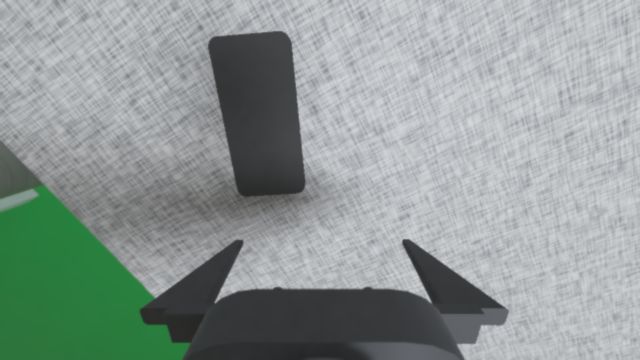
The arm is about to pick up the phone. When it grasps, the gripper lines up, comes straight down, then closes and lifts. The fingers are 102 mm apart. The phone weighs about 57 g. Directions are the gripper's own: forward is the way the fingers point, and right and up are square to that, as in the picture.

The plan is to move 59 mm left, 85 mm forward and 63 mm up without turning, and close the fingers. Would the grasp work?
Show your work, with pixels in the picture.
Open fingertips: (198, 125) and (312, 124)
Their height above the table: 2 mm
Way in: clear.
The fingers overlap it by 6 mm from their tips.
Width at the pads: 64 mm
Once gripped, the pads press on it head-on.
Weight: about 57 g
Center of mass: (262, 122), 3 mm horizontally from the middle of where it's gripped
The pads can hold that.
Answer: Yes.

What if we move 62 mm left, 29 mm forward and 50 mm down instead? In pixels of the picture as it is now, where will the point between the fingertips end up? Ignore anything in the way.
(247, 272)

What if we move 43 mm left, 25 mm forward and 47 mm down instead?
(269, 273)
